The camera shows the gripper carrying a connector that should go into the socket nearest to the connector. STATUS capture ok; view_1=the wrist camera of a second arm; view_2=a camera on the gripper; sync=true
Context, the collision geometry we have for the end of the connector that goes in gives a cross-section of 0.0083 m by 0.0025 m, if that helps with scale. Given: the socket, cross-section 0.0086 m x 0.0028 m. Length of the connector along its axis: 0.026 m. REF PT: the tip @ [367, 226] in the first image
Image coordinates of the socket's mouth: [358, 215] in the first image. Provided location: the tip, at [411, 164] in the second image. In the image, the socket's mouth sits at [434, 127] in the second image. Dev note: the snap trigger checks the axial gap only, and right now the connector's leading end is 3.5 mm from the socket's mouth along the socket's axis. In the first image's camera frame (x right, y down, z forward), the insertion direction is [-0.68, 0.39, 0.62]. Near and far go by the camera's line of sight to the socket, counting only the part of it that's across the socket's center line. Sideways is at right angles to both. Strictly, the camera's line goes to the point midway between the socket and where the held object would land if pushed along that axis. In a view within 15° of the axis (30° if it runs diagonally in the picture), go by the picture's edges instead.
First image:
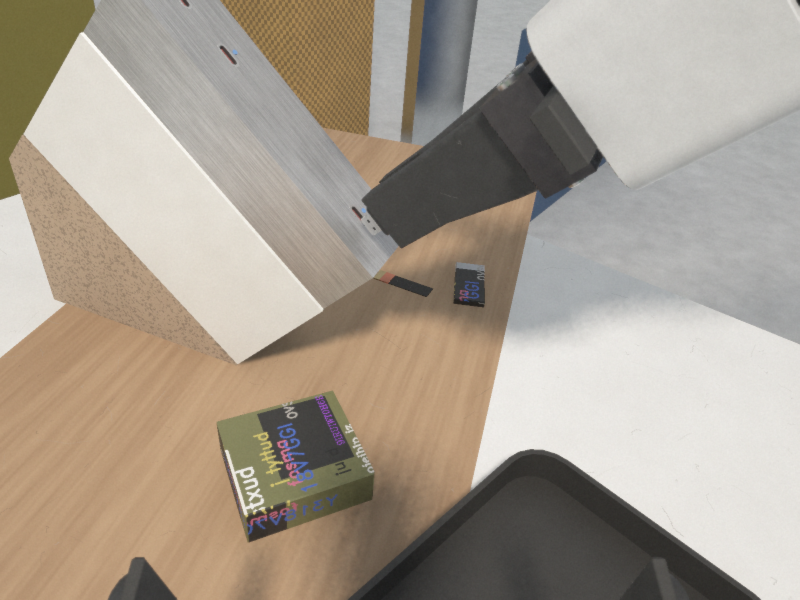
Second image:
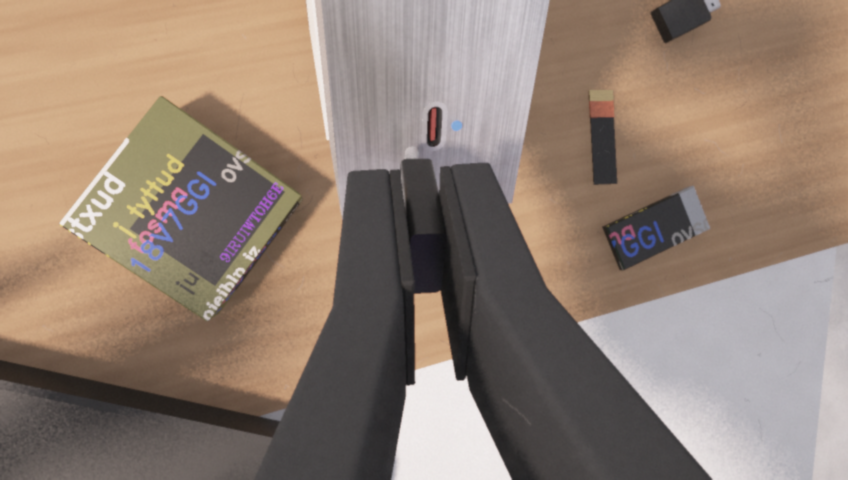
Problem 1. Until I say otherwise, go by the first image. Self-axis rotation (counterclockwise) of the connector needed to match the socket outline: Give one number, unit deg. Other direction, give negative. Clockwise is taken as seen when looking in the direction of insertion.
+1
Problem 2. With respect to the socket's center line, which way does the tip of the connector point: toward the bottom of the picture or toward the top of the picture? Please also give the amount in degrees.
1° up
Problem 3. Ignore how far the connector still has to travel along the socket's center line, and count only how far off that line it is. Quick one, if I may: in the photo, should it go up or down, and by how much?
Up, 5.8 mm
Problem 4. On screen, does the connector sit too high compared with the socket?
No
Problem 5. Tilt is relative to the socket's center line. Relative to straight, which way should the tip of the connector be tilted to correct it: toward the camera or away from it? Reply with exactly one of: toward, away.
toward
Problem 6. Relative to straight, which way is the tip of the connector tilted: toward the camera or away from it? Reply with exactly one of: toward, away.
away
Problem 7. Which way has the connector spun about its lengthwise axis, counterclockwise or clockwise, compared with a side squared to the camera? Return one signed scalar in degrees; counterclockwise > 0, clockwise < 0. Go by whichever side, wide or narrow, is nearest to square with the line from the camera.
+7
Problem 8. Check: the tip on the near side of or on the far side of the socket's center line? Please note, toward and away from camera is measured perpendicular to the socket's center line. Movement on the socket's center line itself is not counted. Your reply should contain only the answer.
Near side
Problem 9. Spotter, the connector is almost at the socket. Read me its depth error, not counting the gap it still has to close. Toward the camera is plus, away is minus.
+4.5 mm
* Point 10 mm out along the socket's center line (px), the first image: [375, 203]
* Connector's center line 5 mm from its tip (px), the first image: [375, 221]
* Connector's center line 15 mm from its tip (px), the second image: [419, 218]
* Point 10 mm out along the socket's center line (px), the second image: [447, 158]
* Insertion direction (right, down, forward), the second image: [-0.21, -0.67, 0.71]
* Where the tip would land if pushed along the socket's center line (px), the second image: [407, 153]
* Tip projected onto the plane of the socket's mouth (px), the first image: [362, 231]
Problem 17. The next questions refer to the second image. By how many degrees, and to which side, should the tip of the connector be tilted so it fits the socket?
6° to the left
